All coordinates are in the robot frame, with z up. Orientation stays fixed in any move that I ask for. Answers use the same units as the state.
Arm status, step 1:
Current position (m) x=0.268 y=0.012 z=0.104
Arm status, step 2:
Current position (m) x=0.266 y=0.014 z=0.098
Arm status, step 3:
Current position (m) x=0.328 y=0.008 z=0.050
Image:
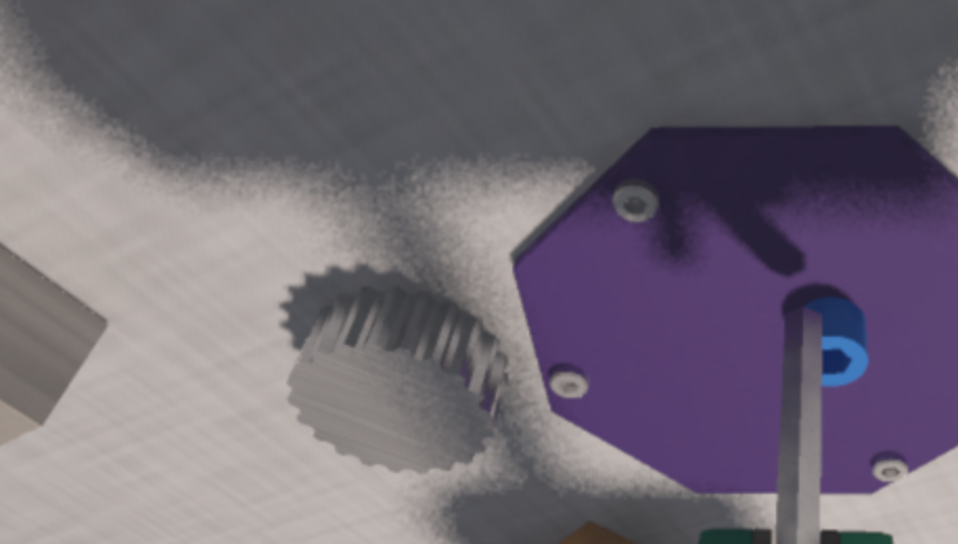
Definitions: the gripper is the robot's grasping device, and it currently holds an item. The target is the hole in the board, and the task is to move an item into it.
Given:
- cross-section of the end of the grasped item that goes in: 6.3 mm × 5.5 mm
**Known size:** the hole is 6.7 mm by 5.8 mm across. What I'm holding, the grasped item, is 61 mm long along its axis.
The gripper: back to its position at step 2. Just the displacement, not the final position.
x=-0.062 y=0.006 z=0.048

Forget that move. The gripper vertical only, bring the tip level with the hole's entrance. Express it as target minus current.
x=0.000 y=0.000 z=0.000

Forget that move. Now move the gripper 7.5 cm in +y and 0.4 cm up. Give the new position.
x=0.328 y=0.083 z=0.054
